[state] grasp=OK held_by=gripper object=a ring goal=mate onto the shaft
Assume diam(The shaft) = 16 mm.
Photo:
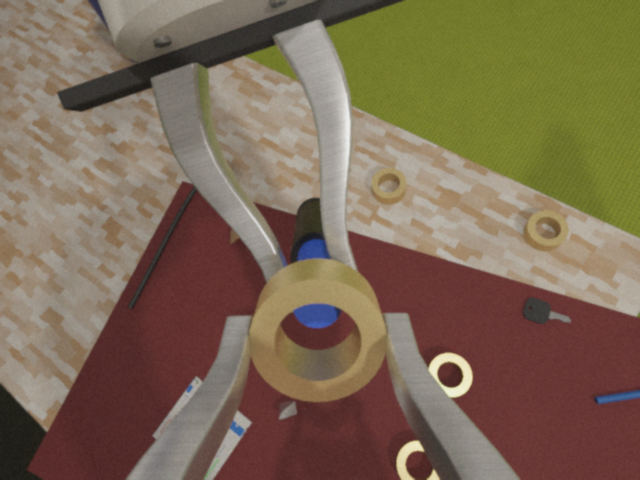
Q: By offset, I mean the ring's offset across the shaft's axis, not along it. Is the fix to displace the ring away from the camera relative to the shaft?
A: No

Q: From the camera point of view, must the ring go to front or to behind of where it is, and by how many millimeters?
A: To front, 3.5 mm
